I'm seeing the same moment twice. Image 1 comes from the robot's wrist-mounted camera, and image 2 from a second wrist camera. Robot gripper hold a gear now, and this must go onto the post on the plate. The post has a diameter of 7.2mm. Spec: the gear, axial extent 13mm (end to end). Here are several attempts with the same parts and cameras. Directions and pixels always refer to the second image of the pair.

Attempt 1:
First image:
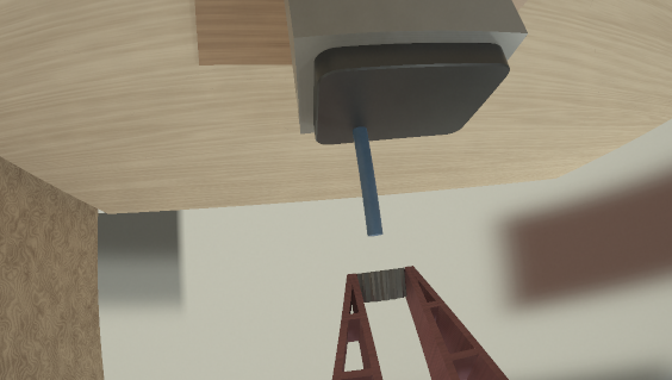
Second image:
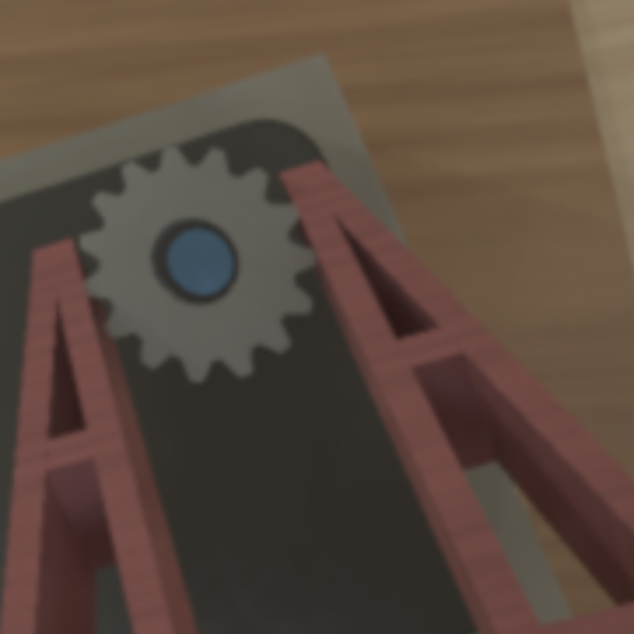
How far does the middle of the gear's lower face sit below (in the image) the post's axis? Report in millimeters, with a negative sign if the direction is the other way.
0.0
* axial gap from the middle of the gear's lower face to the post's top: 16.4 mm

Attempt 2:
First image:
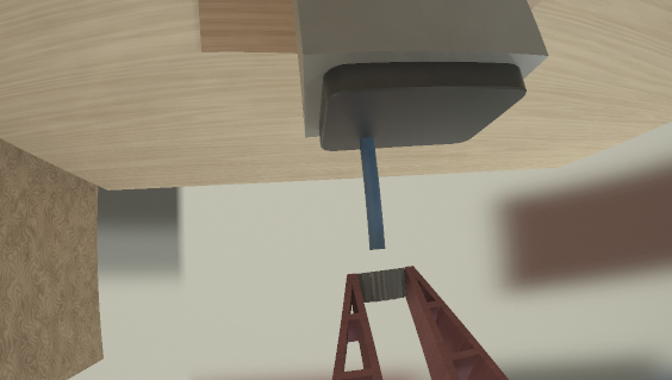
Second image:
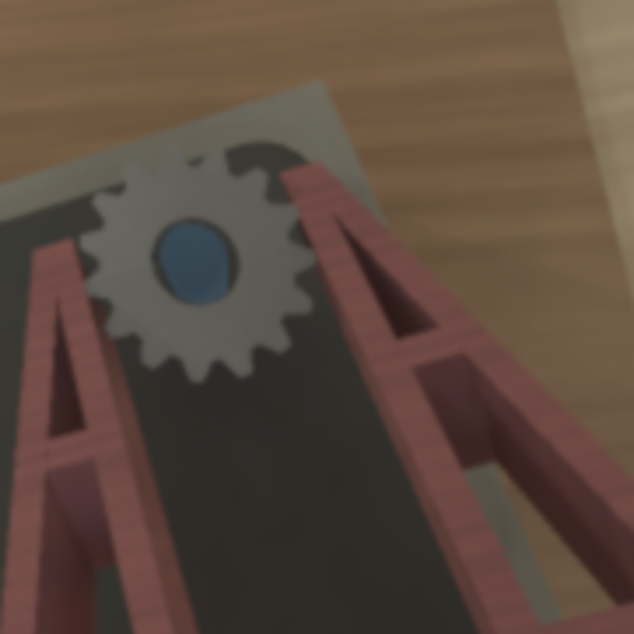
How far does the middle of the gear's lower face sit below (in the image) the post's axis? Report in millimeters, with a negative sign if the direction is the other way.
1.4
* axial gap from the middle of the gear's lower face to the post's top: 9.8 mm
